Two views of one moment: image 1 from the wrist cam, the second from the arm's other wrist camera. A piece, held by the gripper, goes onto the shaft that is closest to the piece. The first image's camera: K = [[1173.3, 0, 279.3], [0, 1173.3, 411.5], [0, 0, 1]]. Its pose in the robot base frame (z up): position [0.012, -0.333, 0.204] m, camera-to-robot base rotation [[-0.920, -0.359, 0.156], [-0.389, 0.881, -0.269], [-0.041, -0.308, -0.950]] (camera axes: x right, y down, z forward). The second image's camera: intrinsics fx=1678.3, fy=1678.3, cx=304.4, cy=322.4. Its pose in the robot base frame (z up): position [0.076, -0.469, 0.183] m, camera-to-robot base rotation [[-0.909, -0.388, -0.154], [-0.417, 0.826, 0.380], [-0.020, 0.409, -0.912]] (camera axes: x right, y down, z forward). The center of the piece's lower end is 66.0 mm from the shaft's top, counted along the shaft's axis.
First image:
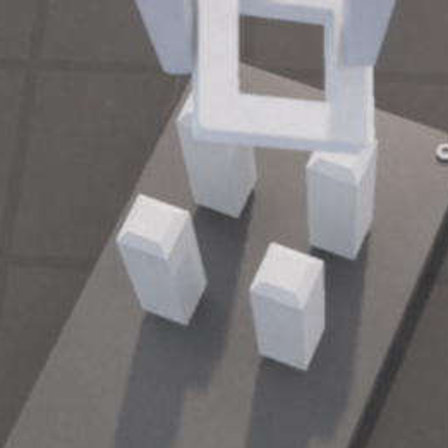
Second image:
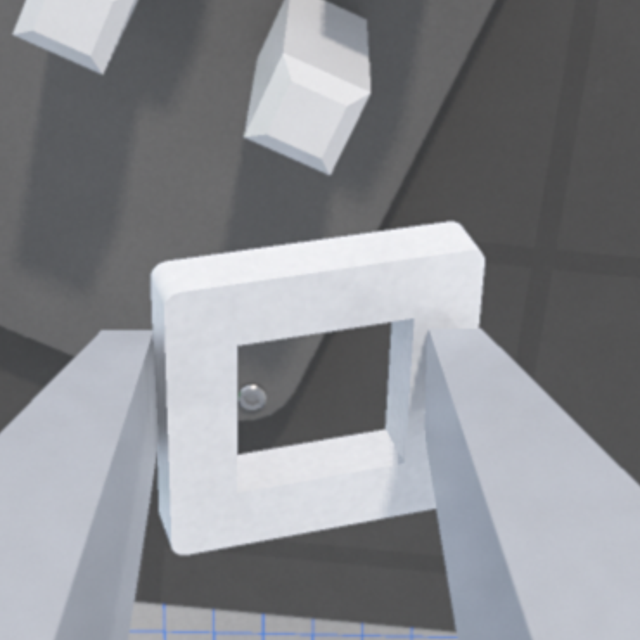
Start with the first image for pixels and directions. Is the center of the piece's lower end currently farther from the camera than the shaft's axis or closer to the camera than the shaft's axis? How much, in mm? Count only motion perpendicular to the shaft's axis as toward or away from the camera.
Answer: 0 mm

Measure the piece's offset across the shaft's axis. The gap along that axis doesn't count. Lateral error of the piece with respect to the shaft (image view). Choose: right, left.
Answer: Right
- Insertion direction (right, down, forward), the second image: [0.02, -0.41, 0.91]
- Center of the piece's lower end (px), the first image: [278, 65]

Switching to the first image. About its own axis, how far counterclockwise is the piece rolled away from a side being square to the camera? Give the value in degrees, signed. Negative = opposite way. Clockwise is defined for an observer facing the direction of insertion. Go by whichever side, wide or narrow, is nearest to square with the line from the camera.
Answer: 31

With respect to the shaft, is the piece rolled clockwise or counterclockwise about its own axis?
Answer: Counterclockwise
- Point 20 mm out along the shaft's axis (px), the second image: [302, 178]
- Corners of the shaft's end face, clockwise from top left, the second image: [291, 81], [347, 106], [321, 158], [266, 134]

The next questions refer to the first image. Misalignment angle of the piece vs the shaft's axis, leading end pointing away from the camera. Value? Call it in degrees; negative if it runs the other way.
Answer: 10

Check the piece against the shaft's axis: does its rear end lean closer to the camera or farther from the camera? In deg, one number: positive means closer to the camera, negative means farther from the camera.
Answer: 10
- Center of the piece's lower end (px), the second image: [306, 373]
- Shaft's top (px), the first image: [286, 271]

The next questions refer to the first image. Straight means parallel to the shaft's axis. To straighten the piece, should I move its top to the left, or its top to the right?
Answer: Top to the left

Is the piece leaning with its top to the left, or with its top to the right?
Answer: Top to the right
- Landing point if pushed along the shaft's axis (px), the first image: [292, 270]
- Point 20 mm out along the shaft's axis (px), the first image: [282, 223]
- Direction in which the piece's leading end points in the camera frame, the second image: [-0.29, -0.53, 0.80]
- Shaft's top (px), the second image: [306, 120]
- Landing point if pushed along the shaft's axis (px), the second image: [317, 118]

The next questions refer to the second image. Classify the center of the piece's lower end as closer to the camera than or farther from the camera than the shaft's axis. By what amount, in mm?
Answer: 0 mm

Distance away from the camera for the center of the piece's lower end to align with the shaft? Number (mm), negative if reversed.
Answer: 0
